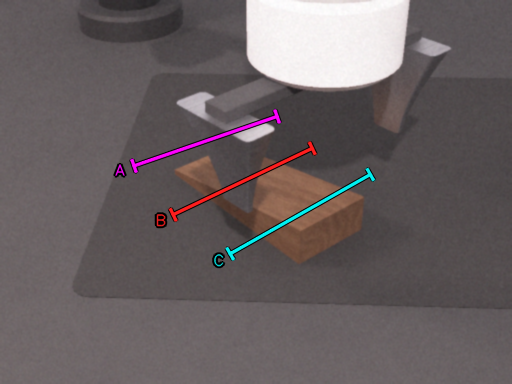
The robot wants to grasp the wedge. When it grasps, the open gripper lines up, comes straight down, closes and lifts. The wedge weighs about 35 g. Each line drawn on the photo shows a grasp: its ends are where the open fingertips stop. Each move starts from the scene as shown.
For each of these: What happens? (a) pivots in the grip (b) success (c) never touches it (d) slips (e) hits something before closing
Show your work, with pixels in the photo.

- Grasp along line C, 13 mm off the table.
Open fingertips: (230, 253) and (370, 174)
Way in: clear.
The fingers overlap it by 7 mm from their tips.
Width at the pads: 44 mm
Once gripped, the pads press on it head-on.
Weight: about 35 g
Center of mass: (278, 200), 23 mm horizontally from the middle of where it's gripped
The pads can hold that.
Answer: b

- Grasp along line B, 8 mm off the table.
Open fingertips: (173, 214) and (312, 148)
Way in: clear.
The fingers overlap it by 3 mm from their tips.
Width at the pads: 44 mm
Once gripped, the pads press on it head-on.
Weight: about 35 g
Center of mass: (278, 200), 26 mm horizontally from the middle of where it's gripped
The pads can hold that.
Answer: b
